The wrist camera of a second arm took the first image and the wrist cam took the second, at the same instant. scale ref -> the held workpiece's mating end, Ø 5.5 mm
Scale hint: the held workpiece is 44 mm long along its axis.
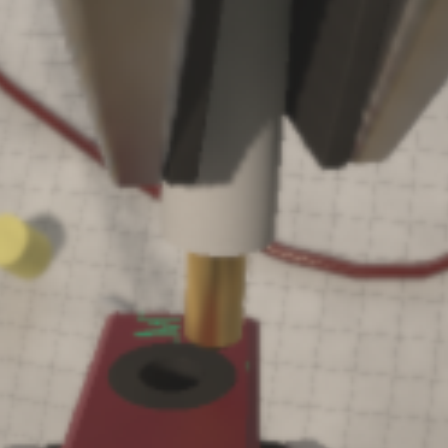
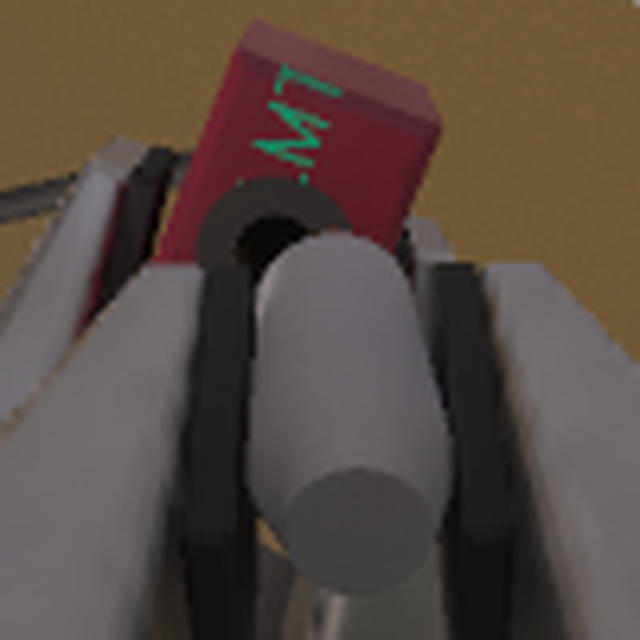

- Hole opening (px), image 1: (172, 374)
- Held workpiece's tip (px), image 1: (212, 339)
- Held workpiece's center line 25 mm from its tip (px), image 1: (225, 77)
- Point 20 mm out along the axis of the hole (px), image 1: (169, 171)
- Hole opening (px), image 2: (276, 254)
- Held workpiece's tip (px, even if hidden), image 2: (330, 260)
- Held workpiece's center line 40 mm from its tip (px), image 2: (353, 492)
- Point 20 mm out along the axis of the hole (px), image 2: (263, 333)
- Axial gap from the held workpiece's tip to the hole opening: 3 mm
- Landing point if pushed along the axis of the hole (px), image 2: (330, 251)
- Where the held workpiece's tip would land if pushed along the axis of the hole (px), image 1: (212, 366)

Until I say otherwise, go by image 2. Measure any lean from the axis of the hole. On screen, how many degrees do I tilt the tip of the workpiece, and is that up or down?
1.6°, down

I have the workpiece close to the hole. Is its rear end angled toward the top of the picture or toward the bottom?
Bottom

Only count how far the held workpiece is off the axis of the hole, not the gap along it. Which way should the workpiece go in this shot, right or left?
It should go left.

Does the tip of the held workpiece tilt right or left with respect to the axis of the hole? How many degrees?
Left, 1.7°

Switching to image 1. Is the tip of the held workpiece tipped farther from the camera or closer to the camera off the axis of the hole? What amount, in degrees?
Farther, 1.0°

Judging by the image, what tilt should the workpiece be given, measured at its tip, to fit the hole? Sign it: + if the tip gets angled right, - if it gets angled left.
2.1°
